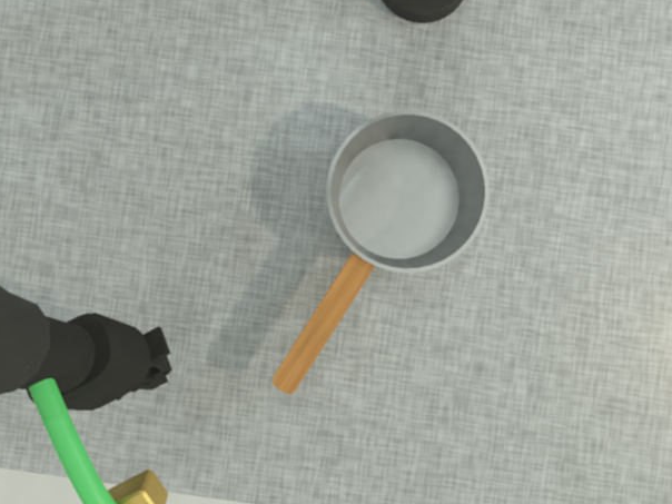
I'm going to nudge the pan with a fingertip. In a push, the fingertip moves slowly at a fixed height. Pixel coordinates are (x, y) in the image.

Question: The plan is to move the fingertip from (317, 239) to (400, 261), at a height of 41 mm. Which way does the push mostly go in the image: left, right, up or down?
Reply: right

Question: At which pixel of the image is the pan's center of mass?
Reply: (396, 205)

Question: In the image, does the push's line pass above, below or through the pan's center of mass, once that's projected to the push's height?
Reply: Below it

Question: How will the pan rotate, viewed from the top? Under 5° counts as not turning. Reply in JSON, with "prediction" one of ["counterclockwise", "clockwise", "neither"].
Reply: {"prediction": "counterclockwise"}
